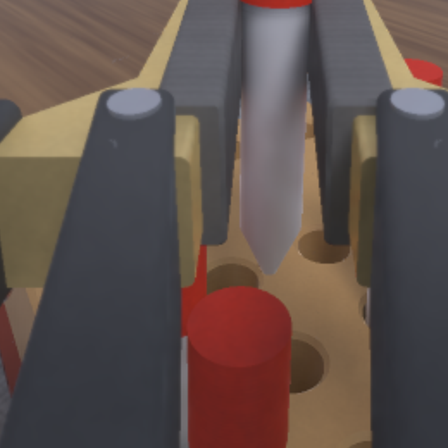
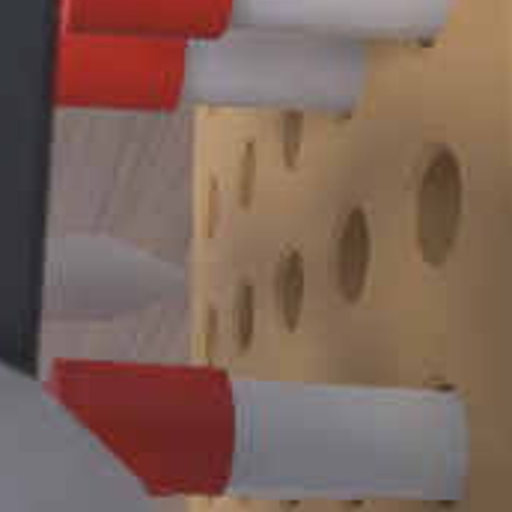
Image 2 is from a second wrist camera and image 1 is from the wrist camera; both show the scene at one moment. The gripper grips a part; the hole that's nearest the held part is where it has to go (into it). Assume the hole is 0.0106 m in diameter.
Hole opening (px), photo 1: (291, 360)
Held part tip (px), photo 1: (269, 269)
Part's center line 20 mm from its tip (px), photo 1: (272, 155)
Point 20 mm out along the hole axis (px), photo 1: (295, 252)
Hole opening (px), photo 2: (347, 256)
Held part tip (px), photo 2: (184, 282)
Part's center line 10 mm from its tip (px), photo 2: (92, 279)
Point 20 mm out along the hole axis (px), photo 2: (161, 246)
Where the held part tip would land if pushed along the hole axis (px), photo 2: (342, 291)
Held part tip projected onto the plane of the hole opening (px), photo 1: (266, 361)

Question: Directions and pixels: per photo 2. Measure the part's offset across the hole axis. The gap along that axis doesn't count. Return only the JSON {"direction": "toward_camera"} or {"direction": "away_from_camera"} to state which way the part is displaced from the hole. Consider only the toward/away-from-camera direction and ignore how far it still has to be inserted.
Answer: {"direction": "away_from_camera"}

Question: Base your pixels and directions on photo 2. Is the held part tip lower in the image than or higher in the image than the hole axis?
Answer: Lower

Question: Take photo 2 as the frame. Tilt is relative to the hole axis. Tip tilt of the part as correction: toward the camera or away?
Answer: As correction, the tip should be tilted 3° toward the camera.

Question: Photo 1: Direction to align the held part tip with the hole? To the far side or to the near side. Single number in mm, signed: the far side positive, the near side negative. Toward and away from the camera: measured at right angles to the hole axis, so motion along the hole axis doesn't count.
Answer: 0.4

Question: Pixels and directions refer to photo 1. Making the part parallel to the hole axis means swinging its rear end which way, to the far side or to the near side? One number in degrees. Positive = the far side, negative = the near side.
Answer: 3
